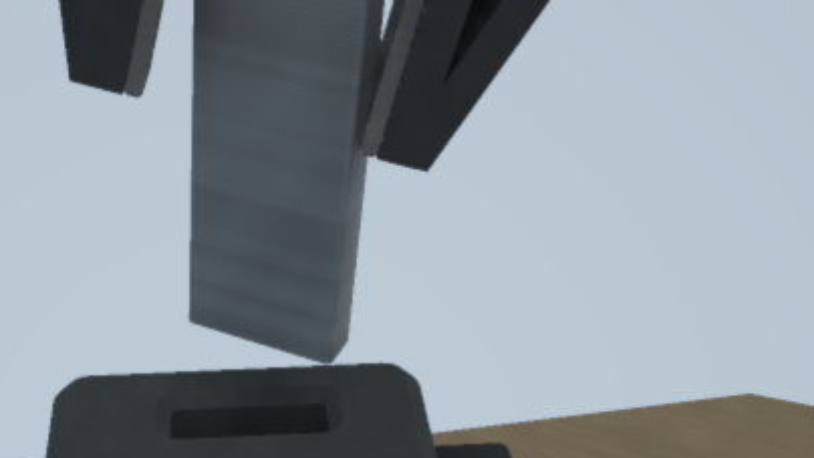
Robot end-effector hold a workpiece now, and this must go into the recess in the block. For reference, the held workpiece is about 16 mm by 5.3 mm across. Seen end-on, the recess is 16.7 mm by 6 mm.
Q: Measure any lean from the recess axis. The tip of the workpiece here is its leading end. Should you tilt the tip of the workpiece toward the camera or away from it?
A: toward
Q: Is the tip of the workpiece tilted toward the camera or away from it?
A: away
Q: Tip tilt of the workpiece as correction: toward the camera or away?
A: As correction, the tip should be tilted 4° toward the camera.
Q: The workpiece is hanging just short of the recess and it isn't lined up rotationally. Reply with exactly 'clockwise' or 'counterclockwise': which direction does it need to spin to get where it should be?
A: counterclockwise
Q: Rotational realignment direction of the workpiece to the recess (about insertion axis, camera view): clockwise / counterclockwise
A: counterclockwise
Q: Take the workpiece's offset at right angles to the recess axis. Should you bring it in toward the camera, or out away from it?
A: In toward the camera
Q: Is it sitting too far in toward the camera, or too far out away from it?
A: Too far out away from it
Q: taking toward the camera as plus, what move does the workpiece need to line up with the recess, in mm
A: +1.5 mm
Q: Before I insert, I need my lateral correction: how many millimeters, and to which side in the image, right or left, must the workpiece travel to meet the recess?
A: 2.3 mm, left
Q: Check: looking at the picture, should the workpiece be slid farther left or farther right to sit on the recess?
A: Farther left
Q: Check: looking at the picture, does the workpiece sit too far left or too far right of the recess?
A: Too far right
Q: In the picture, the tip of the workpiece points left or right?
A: left
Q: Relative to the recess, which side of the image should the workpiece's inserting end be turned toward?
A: Right
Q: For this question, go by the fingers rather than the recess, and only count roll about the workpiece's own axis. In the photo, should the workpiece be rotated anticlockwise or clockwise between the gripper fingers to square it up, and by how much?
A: It should be rotated 21° anticlockwise between the fingers.
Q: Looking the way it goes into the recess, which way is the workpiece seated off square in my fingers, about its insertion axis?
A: Clockwise
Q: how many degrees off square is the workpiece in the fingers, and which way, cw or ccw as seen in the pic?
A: 21° cw
